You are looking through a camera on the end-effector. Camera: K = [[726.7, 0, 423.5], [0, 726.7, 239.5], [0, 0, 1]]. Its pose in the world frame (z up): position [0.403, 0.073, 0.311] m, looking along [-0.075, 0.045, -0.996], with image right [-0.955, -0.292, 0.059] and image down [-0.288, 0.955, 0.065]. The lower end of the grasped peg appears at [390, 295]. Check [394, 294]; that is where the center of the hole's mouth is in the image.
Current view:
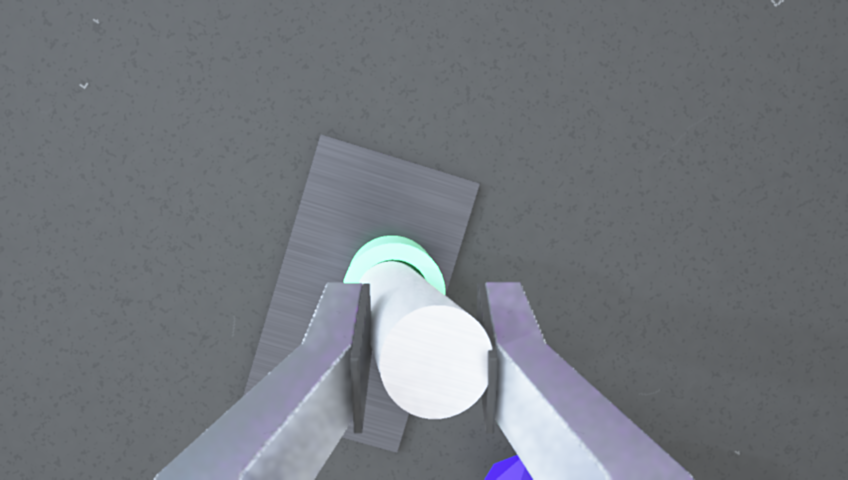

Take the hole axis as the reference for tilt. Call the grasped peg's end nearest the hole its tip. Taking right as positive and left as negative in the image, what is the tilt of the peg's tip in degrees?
-5°
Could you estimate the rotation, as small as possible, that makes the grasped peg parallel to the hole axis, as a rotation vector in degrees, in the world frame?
[-2, 4, 0]
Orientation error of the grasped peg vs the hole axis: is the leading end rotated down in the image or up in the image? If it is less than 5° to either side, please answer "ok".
ok
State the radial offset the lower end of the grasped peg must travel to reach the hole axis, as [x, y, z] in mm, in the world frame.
[-1.3, -0.4, 0.0]
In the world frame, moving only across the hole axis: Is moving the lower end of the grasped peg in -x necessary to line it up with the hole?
Yes
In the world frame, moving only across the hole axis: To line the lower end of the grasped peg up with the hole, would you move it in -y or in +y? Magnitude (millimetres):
-y, 0.4 mm
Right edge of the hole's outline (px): [429, 294]
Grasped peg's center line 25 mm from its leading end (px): [397, 306]
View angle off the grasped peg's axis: 9°
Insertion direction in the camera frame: [-0.06, -0.06, 1.00]
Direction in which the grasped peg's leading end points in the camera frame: [-0.14, -0.06, 0.99]
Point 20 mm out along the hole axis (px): [395, 302]
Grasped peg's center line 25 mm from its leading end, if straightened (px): [391, 306]
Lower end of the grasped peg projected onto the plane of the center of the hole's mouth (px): [390, 294]
